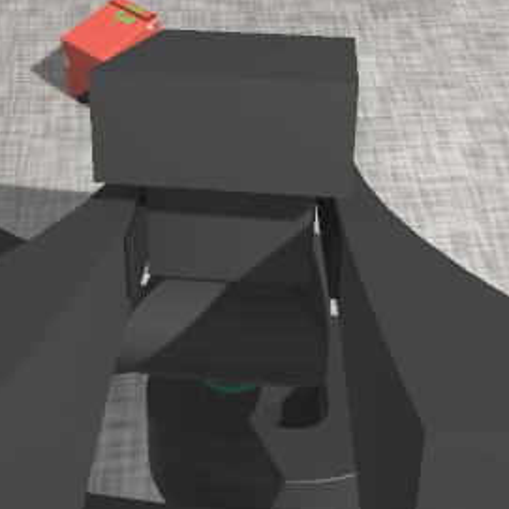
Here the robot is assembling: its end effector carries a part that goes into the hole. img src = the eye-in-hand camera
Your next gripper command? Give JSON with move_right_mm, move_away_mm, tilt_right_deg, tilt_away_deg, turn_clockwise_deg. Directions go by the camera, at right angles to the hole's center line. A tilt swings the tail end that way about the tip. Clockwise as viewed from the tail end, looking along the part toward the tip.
{"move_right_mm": 11.4, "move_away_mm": 0.3, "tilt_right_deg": -1, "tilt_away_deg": 0, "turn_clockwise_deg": -6}
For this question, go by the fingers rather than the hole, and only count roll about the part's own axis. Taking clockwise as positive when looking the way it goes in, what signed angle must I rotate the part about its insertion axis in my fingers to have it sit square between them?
-6°
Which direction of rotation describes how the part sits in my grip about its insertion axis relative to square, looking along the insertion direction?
Clockwise
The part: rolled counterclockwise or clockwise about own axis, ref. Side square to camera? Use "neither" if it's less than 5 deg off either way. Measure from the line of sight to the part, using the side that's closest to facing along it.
clockwise
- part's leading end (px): (236, 388)
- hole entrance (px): (292, 392)
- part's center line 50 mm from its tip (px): (240, 154)
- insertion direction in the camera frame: [-0.02, 0.95, 0.31]
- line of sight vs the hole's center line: 55 deg
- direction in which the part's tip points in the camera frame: [-0.03, 0.95, 0.31]
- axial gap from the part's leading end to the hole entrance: 1 mm
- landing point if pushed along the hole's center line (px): (236, 392)
